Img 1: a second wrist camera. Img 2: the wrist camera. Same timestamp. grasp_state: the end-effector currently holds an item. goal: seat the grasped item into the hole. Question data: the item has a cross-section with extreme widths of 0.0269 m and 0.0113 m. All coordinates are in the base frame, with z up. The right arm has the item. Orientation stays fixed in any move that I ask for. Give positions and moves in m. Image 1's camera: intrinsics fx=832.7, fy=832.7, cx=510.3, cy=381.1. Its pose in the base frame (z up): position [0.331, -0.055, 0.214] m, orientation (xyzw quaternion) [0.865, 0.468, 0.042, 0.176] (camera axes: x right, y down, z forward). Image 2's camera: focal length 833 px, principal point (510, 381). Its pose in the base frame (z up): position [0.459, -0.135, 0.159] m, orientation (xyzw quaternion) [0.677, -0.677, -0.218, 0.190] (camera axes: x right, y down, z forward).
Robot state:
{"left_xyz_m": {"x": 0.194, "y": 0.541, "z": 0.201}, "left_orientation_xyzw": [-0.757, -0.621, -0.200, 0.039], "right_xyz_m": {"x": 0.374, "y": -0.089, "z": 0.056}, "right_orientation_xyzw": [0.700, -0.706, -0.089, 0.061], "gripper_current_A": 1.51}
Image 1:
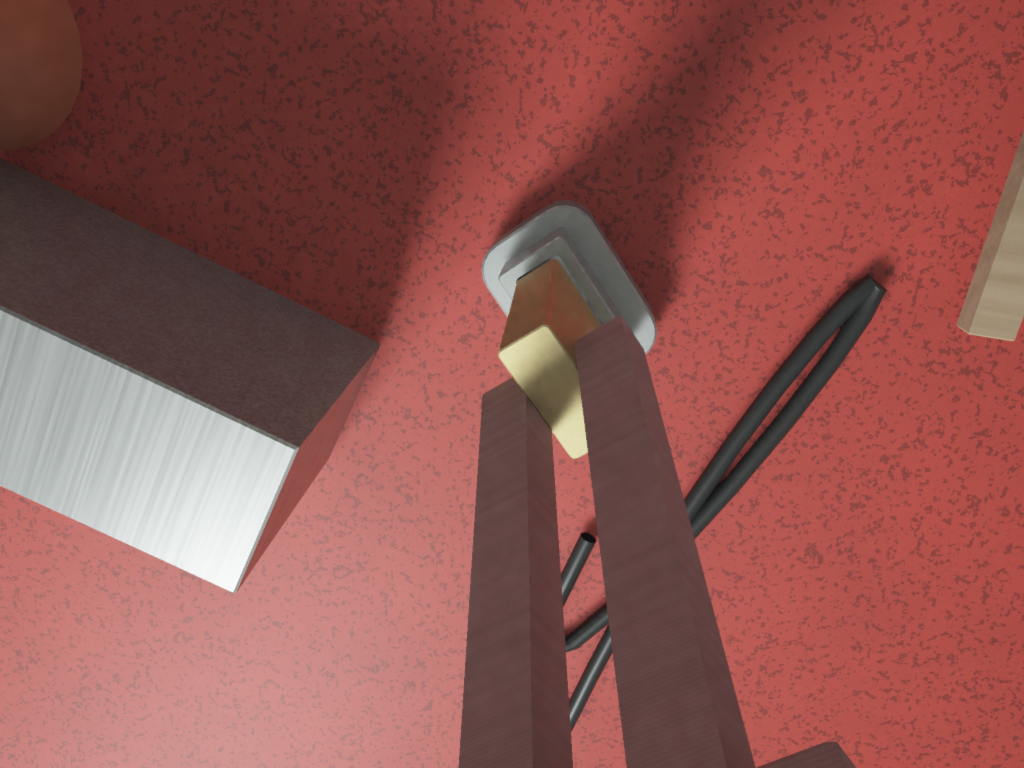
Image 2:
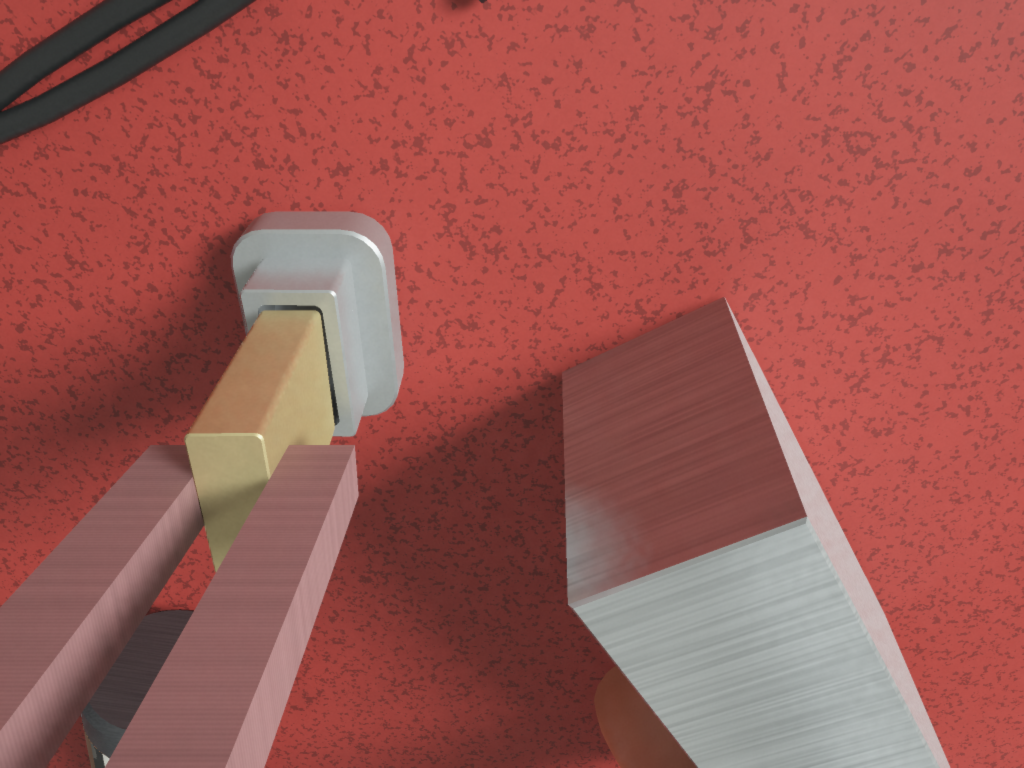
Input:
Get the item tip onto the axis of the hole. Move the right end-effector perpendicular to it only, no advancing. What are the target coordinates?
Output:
{"x": 0.374, "y": -0.089, "z": 0.056}
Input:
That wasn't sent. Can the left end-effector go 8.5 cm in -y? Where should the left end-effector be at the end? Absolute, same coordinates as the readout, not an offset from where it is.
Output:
{"x": 0.194, "y": 0.456, "z": 0.201}
